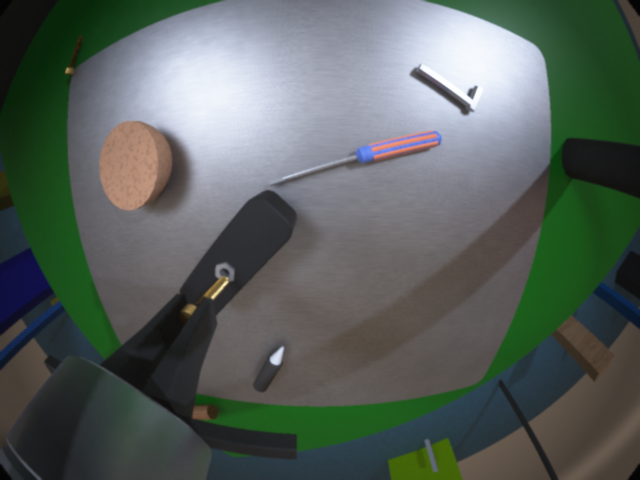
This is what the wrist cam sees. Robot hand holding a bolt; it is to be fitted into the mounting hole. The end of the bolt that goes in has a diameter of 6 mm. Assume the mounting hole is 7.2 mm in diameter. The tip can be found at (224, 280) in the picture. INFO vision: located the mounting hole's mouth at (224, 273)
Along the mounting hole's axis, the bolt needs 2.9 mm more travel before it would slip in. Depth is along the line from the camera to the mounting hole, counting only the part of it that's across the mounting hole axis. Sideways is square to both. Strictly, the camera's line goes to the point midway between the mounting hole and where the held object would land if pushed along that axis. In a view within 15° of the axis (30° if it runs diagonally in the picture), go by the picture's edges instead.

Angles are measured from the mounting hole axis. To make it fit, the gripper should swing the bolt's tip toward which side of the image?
Left
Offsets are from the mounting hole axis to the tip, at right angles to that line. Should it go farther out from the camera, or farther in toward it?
Farther in toward the camera, 2.3 mm.
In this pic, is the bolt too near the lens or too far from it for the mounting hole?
Too far
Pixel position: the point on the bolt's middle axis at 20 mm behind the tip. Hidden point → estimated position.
(209, 296)
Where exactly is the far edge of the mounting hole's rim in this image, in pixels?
(221, 276)
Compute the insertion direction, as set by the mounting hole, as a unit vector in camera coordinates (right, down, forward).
[0.00, -0.33, 0.94]
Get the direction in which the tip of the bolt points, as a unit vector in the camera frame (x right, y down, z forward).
[0.11, -0.32, 0.94]
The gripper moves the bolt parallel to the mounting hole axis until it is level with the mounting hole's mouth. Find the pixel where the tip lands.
(226, 278)
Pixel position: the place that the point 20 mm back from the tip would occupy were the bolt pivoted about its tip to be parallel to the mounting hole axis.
(213, 296)
